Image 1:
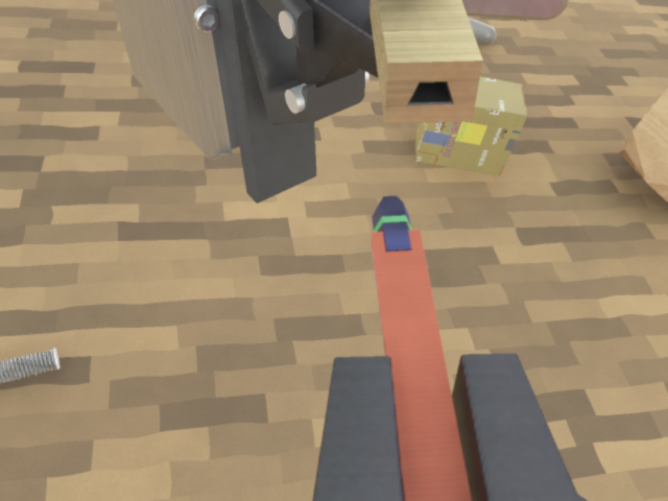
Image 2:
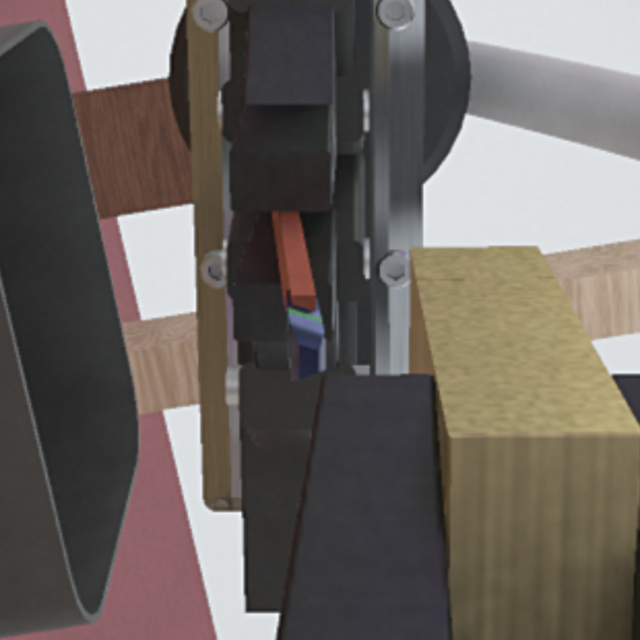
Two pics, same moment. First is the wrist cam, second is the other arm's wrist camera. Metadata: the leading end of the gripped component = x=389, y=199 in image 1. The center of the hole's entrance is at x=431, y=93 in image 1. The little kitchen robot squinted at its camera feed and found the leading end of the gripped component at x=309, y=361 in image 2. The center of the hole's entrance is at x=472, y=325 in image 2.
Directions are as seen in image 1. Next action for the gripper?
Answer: Swing the gripped component's rear end 5 degrees nearer to the camera, pivoting on its tip. Shift the gripped component 7 mm to the right and 10 mm nearer to the camera. Then slide it straight in.
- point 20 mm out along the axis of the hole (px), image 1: x=458, y=209
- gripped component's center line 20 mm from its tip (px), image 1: x=411, y=340
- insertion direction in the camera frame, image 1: [-0.03, -0.73, 0.68]
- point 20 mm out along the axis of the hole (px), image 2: x=446, y=240
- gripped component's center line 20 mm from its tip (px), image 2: x=293, y=268
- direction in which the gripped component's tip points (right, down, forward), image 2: [0.08, 0.23, -0.97]
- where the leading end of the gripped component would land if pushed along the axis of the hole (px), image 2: x=307, y=397
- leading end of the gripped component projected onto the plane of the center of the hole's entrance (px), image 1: x=385, y=166
